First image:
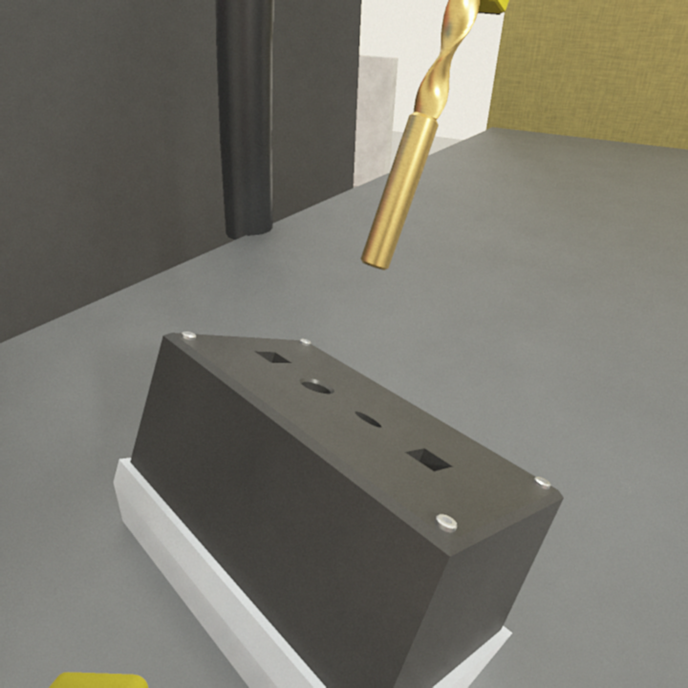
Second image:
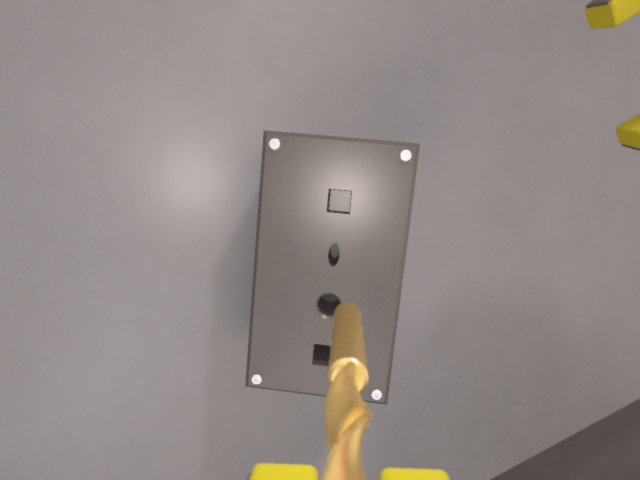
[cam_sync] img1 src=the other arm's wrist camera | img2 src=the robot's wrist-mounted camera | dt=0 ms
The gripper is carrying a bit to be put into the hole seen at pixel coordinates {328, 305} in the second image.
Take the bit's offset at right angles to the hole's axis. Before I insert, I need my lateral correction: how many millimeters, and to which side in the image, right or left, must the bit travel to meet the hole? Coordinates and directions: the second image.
7 mm, left
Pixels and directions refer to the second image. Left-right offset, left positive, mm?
-7 mm
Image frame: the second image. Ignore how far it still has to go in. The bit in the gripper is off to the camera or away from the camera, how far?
To the camera, 11 mm.
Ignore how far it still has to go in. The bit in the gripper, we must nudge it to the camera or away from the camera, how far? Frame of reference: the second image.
Away from the camera, 11 mm.
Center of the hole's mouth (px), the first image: (316, 385)
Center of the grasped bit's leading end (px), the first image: (373, 266)
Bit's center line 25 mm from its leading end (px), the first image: (404, 175)
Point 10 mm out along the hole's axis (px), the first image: (326, 356)
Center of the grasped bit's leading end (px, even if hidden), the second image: (347, 314)
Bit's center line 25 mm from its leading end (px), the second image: (347, 347)
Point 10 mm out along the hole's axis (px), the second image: (327, 313)
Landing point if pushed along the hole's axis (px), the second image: (347, 282)
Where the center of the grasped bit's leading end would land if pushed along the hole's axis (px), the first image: (326, 402)
